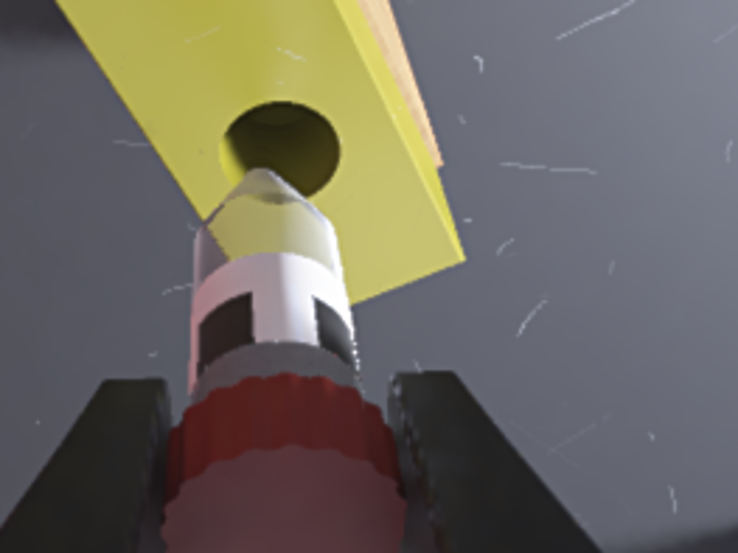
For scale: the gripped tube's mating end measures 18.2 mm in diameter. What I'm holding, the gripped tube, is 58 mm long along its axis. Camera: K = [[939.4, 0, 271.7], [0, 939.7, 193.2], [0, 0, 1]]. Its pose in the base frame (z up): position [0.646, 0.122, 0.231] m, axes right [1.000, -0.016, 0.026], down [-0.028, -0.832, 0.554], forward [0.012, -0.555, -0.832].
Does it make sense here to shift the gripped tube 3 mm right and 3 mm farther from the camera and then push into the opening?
Yes. It's already straight, so go ahead.
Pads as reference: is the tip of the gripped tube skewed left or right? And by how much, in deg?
Left, 2°
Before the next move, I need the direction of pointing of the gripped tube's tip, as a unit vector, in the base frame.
[-0.02, 0.00, -1.00]
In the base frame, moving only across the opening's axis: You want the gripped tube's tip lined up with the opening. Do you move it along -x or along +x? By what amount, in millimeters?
+x, 3 mm
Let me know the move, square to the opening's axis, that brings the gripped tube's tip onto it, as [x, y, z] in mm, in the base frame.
[3.3, -2.7, 0.0]
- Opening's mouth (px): [280, 154]
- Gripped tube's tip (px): [259, 181]
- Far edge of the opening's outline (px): [282, 204]
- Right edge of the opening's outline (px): [340, 151]
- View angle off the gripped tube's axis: 33°
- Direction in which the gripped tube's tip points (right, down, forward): [-0.05, -0.56, 0.83]
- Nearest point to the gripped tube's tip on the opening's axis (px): [283, 196]
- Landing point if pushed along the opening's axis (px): [258, 140]
